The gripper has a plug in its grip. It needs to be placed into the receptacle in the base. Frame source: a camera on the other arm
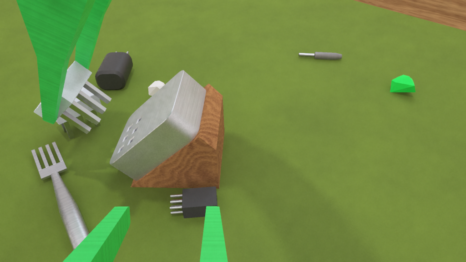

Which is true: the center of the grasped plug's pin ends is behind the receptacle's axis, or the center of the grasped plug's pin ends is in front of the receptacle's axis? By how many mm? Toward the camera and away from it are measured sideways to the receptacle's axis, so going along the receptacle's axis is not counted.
Can't tell exactly from this view: somewhere between 9.0 mm in front and 4.0 mm behind. I'd look again from closer, or from another side.
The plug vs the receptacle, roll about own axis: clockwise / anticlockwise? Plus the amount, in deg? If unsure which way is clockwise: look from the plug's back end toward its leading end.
0 degrees
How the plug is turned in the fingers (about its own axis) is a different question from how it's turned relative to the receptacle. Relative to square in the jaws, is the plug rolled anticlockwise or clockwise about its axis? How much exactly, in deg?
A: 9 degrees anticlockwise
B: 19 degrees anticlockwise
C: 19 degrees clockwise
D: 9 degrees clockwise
A
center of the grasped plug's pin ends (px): (99, 115)
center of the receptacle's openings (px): (130, 133)
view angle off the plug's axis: 81 degrees
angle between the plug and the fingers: 69 degrees
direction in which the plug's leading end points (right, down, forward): [0.69, 0.57, 0.45]
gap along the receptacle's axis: 24.7 mm
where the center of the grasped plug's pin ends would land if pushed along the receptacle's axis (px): (128, 135)
